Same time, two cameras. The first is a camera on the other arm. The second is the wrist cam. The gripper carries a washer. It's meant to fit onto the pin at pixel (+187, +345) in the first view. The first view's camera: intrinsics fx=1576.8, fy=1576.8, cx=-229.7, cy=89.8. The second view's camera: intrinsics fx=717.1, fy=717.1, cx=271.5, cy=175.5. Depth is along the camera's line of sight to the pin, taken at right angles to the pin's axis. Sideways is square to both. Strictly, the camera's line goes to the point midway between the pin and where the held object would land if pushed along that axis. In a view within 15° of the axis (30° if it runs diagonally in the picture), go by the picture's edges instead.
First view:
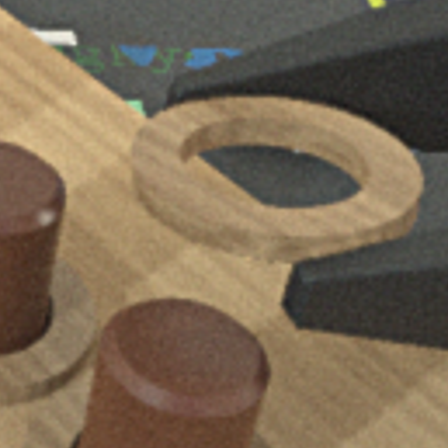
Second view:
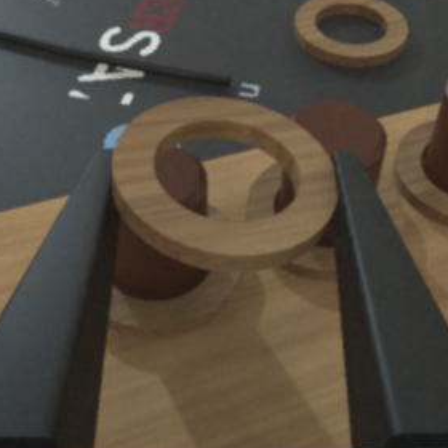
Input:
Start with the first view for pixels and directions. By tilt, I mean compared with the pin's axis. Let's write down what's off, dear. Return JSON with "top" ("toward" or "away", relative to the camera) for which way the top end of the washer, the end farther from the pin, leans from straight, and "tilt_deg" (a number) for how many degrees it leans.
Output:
{"top": "away", "tilt_deg": 6}
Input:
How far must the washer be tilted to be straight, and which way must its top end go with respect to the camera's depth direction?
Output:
6 degrees, top end toward the camera
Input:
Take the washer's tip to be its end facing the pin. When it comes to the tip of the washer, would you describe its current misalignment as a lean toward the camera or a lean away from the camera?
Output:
Toward
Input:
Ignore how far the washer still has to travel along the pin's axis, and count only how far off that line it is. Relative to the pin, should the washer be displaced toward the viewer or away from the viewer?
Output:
Toward the viewer
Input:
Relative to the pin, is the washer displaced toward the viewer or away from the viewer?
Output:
Away from the viewer
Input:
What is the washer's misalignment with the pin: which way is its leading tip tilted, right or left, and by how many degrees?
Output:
Right, 6 degrees
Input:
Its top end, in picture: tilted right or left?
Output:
left
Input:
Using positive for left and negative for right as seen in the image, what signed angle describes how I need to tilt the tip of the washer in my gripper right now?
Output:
6°
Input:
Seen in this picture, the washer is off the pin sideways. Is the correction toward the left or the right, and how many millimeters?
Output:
Toward the left, 5.3 mm
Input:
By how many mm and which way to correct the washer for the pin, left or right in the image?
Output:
5.3 mm left
